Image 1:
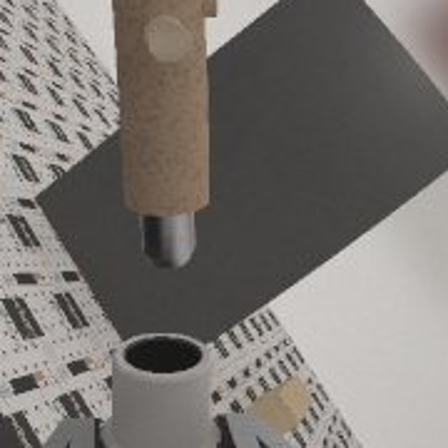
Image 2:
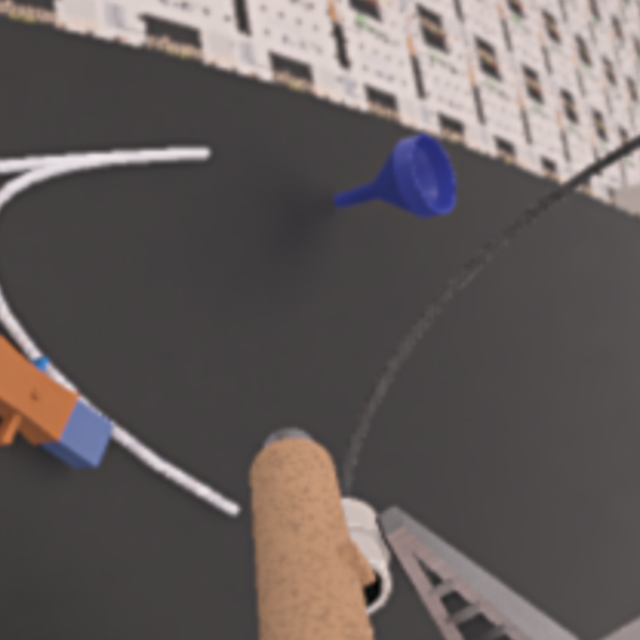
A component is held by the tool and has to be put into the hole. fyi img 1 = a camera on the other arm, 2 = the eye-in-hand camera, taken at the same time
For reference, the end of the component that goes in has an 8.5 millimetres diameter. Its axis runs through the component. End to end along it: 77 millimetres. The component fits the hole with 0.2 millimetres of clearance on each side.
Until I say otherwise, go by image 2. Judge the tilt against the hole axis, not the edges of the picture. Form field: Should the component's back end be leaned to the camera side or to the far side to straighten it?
The back end should be leaned 7° to the camera side.
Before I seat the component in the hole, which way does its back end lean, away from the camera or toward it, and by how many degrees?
Away from the camera, by 7 degrees.
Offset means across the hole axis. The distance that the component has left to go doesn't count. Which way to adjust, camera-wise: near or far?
Far.
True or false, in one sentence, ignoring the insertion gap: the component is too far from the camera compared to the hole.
False, it is not too far from the camera.
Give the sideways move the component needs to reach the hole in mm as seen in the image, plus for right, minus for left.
+6.8 mm
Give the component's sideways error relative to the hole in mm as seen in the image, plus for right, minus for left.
-6.8 mm
